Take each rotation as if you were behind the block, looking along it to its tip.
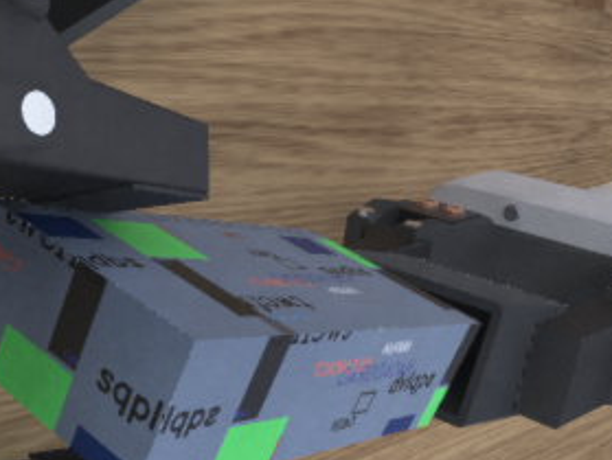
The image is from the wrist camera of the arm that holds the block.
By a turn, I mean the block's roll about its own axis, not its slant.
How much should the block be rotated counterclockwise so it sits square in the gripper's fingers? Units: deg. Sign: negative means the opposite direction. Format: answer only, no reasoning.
29
